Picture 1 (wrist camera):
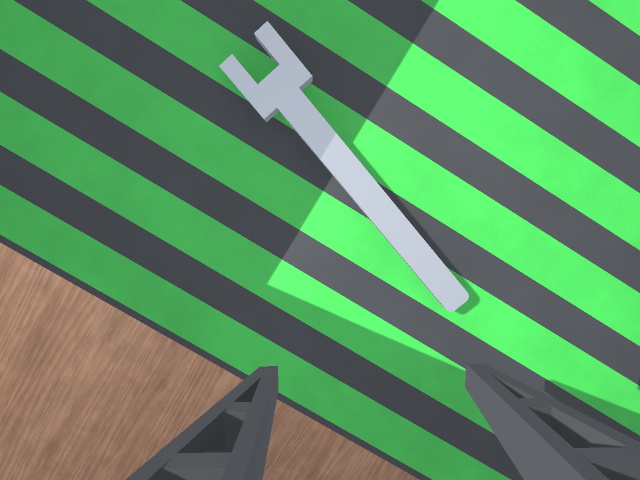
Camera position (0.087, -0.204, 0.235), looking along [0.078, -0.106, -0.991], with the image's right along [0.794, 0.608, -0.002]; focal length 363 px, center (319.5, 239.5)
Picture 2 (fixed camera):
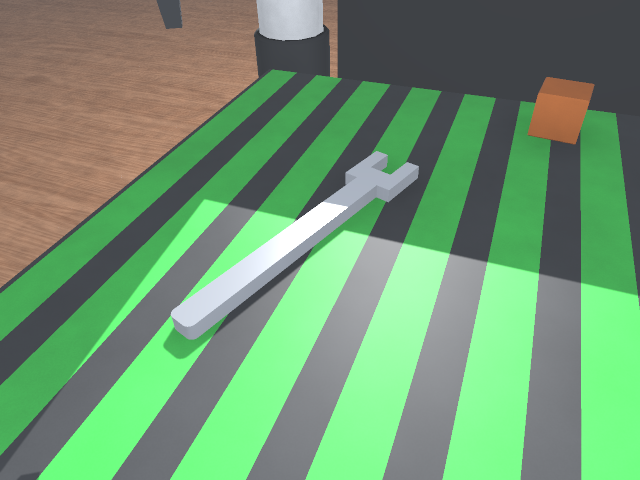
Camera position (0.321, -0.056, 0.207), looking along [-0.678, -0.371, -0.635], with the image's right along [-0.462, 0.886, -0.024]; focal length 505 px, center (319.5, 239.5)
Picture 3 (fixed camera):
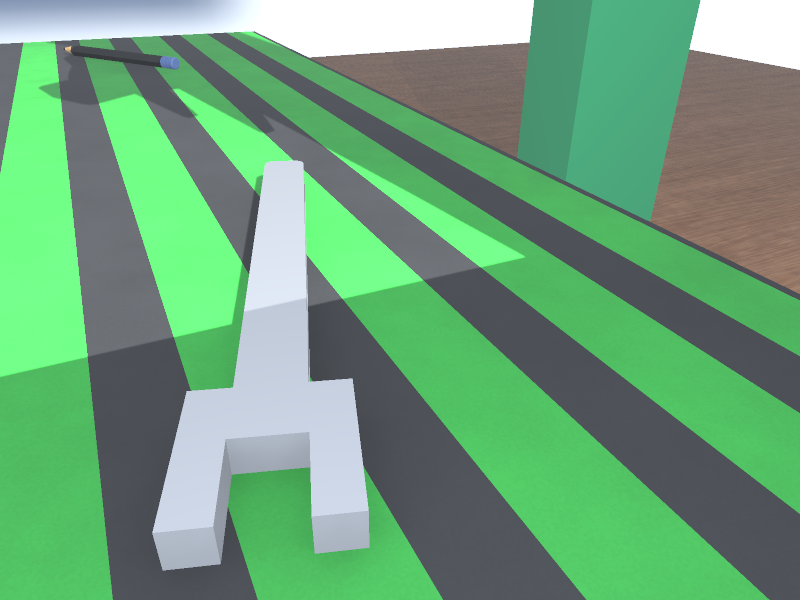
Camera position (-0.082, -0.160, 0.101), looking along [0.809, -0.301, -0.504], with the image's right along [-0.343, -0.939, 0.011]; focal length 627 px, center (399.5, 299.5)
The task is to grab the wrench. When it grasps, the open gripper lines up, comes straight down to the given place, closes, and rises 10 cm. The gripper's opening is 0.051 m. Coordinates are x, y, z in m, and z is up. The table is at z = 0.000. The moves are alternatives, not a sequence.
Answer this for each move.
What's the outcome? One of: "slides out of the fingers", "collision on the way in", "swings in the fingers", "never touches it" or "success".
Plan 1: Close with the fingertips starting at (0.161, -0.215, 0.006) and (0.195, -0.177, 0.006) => swings in the fingers
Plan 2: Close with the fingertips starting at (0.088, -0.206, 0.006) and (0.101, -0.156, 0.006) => success
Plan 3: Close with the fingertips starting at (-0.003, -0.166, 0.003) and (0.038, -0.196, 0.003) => success
